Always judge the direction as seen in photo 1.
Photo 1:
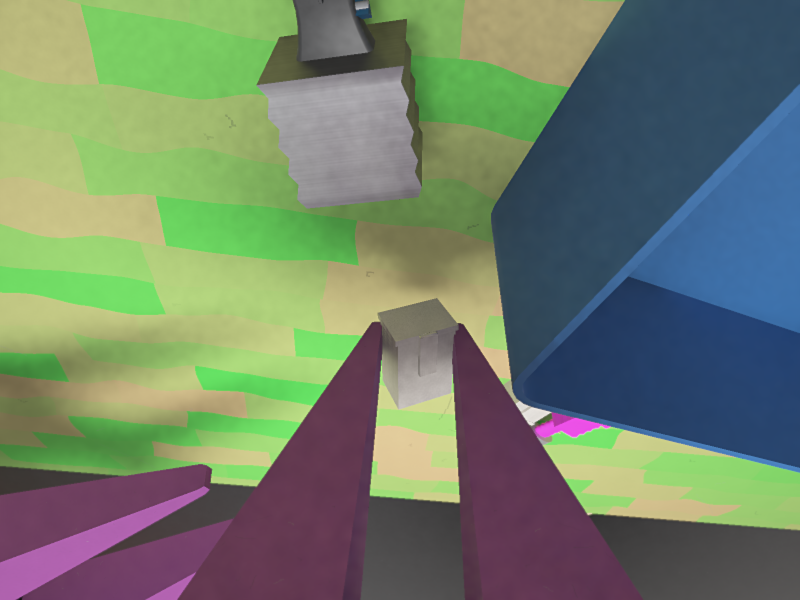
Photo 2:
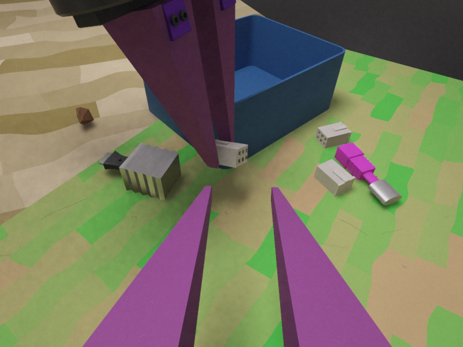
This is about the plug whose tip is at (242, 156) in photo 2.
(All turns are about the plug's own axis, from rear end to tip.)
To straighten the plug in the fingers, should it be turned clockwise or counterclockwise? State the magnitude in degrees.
clockwise, 24°
